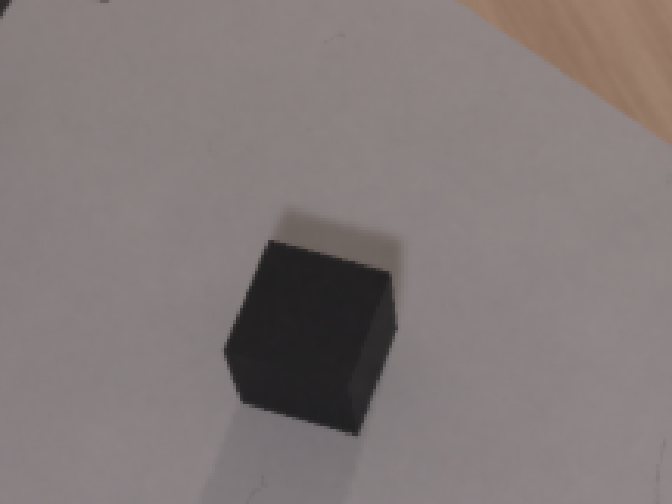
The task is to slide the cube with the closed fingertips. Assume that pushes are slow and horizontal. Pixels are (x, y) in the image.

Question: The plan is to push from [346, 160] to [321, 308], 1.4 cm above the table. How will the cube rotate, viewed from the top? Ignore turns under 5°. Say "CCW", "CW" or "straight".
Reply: straight
